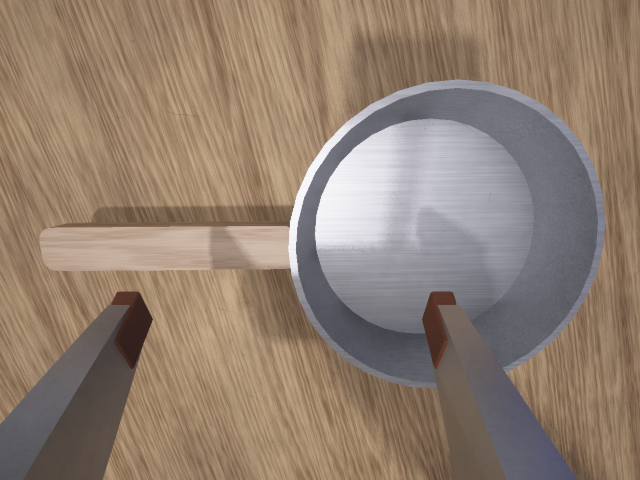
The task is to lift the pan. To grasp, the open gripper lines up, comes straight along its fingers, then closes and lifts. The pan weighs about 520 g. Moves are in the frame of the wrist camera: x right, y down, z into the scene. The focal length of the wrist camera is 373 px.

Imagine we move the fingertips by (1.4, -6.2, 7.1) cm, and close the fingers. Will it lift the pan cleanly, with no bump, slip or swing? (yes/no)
no

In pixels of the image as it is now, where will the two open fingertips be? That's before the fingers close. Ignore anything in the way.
(237, 163) and (415, 164)

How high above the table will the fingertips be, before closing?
1.7 cm

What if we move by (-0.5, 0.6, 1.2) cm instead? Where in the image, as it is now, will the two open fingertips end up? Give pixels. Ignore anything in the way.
(149, 317) and (402, 317)

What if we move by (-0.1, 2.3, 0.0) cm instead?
(145, 373) and (423, 373)

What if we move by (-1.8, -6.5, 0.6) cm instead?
(105, 116) and (370, 117)

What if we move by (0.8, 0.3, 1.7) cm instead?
(188, 306) and (433, 306)

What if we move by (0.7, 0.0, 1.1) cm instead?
(180, 300) and (436, 300)

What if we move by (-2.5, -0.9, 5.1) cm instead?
(144, 267) and (342, 267)

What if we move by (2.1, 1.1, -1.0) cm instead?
(201, 348) and (504, 348)
